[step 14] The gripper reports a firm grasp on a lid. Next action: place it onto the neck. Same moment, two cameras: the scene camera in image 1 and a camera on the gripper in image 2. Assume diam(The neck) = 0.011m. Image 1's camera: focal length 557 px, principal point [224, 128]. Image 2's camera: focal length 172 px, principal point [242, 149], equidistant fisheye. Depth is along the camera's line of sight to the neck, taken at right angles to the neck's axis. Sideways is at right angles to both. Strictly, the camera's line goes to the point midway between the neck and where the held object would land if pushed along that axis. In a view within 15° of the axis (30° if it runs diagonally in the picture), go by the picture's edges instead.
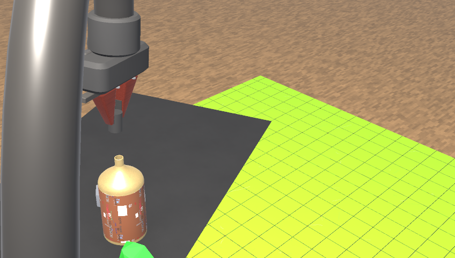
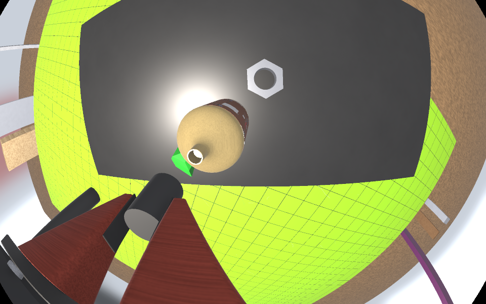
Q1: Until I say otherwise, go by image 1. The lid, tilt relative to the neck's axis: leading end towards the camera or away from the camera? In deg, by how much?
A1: towards, 4°

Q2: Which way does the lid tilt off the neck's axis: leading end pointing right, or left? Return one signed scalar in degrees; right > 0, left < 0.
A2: -4

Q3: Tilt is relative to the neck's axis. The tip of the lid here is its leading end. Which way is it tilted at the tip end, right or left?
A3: left

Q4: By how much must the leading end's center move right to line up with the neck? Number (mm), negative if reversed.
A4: +0.9
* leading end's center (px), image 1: [115, 130]
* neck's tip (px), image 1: [118, 157]
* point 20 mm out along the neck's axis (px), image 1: [117, 143]
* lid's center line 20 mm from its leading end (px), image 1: [115, 115]
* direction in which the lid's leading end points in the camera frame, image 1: [-0.08, 0.90, 0.43]
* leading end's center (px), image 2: [166, 188]
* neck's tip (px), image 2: [194, 157]
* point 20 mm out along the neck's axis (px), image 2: [182, 171]
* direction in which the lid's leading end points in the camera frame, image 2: [-0.02, -0.37, 0.93]
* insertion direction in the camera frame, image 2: [0.08, -0.35, 0.93]
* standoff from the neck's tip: 38.2 mm
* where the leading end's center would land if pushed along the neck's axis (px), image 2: [194, 155]
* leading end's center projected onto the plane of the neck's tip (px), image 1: [118, 157]

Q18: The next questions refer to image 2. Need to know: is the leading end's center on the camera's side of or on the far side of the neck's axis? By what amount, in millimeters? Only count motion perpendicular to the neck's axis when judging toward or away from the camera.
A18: camera's side, 0.6 mm
